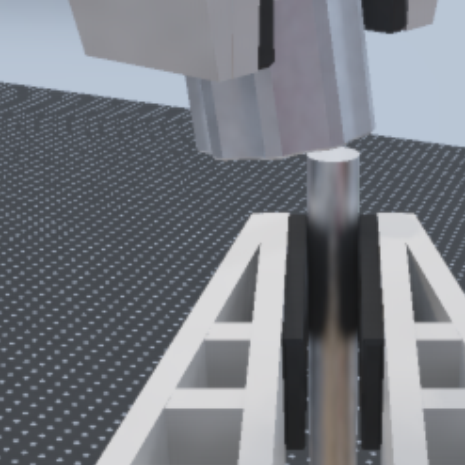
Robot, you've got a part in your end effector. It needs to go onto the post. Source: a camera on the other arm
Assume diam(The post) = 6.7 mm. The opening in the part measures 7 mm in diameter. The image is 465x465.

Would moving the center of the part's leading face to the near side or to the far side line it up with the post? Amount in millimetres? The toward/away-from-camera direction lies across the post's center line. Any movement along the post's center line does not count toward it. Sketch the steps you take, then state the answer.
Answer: Leading end at (287, 138), post at (333, 154)
Gap along the axis ≈ 12.0 mm
Pushed straight on, it lands at (288, 252)
Its miss has a component of 96.7 px to the near side
Scale that way ≈ 2.8 px/mm
Offset = 96.7 / 2.8 = 34.5 mm
=> far side, 34.5 mm
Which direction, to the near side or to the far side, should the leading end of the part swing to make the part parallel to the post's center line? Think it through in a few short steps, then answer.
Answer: Leading end at (287, 138)
10 mm back along its center line: (272, 36)
If it were straight, that would be at (285, 37)
The difference has a component of 1.5 px to the far side
At about 2.15 px/mm, that's 1.5 / 2.15 = 0.7 mm
Its tail end leans asin(0.7 / 10) = 4° that way, so its leading end points to the near side
=> far side
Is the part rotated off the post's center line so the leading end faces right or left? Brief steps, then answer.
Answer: Leading end at (287, 138)
10 mm back along its center line: (272, 36)
If it were straight, that would be at (285, 37)
The difference has a component of 12.9 px left
At about 10.45 px/mm, that's 12.9 / 10.45 = 1.2 mm
Its tail end leans asin(1.2 / 10) = 7° that way, so its leading end points right
=> right
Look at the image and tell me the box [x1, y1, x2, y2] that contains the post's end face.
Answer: [307, 146, 359, 161]
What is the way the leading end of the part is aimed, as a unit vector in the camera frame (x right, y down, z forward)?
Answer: [0.12, 0.94, 0.33]
